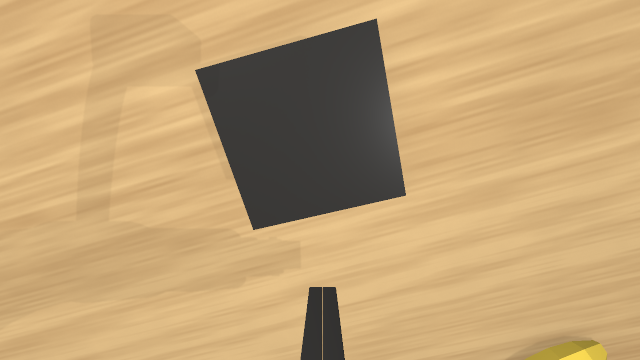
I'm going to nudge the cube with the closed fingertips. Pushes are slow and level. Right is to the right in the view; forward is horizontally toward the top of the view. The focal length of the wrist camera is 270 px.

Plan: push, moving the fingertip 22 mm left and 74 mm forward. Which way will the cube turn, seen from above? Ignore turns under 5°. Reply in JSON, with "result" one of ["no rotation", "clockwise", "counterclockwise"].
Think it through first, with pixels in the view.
The push goes from [322, 303] to [274, 166].
In the view, it goes mostly up.
The center of mass is at [311, 126]. Projected to the push's height, it's at [309, 131].
The push's line passes left of the center of mass.
Pushing up, left of the center of mass, turns it clockwise.
Answer: {"result": "clockwise"}

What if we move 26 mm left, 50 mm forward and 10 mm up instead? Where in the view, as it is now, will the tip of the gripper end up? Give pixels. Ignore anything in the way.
[262, 225]
